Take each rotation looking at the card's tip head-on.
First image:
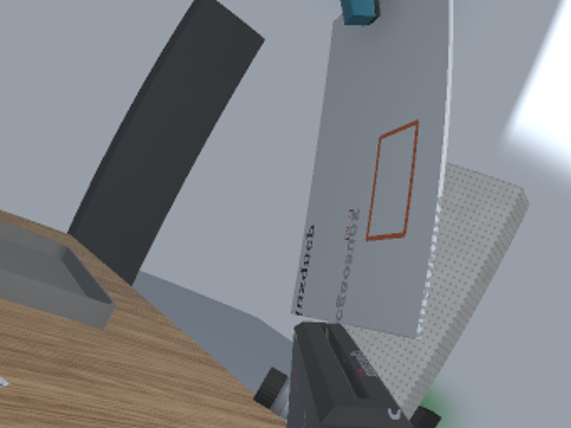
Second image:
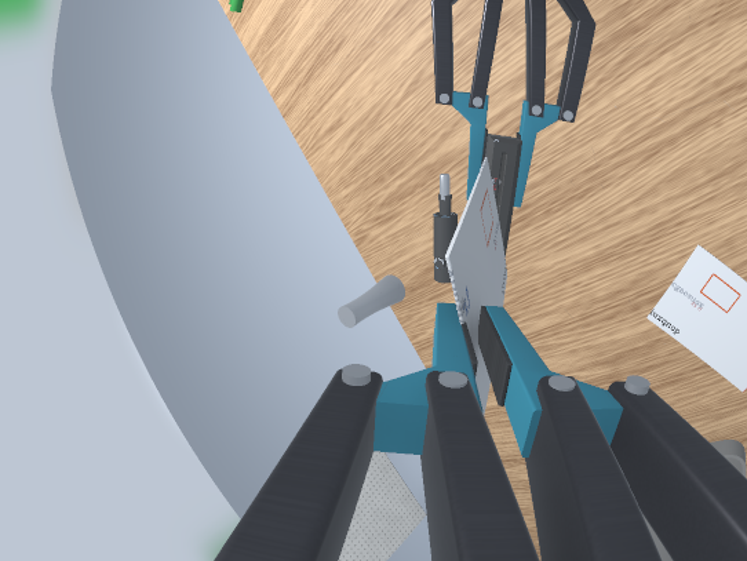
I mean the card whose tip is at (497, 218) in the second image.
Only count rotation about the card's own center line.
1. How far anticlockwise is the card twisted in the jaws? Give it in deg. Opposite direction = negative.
-18
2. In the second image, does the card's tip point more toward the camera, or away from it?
away
